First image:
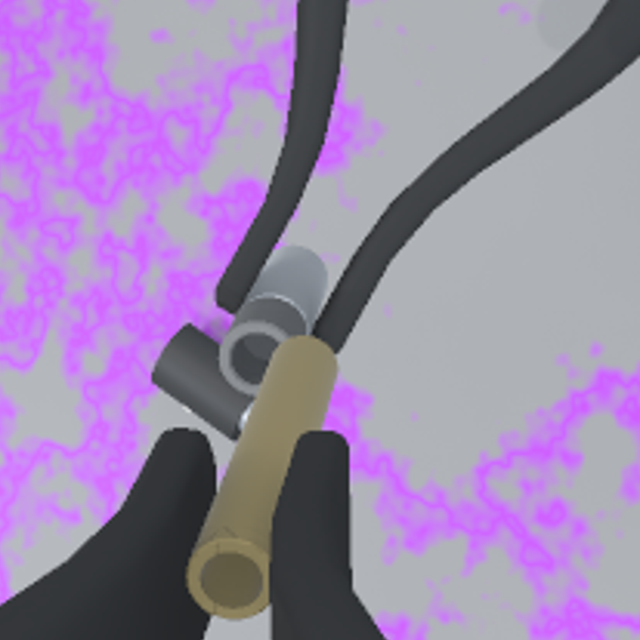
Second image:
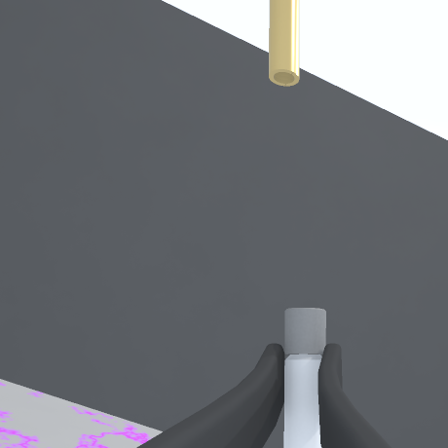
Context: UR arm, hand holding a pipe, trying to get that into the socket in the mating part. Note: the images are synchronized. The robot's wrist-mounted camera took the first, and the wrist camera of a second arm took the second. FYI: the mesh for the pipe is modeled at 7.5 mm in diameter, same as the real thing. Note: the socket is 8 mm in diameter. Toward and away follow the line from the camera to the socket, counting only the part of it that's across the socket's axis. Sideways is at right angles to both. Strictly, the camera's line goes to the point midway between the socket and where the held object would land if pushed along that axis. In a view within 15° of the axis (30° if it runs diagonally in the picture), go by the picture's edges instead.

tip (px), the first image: [304, 367]
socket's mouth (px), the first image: [258, 360]
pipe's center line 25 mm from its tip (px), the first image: [275, 452]
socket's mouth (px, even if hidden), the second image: [305, 309]
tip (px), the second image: [284, 77]
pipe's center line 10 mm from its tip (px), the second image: [284, 38]
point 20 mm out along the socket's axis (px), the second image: [306, 240]
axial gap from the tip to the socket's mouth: 5.51 cm
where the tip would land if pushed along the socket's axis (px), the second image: [282, 299]
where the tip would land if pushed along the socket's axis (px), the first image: [348, 242]
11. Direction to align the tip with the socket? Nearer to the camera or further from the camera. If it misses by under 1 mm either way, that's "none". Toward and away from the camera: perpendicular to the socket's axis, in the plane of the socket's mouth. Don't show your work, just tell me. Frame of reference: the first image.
further
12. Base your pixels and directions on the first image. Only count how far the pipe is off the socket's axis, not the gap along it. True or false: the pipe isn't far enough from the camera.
True
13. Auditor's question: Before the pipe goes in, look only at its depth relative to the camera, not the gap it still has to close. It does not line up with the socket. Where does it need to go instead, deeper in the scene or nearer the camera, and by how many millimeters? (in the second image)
Deeper in the scene, 21.4 mm
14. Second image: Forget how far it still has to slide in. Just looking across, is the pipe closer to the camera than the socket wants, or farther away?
closer
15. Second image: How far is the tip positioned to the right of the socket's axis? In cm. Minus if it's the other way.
-0.61
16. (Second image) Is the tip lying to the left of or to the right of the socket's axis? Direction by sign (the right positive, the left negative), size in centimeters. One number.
-0.61
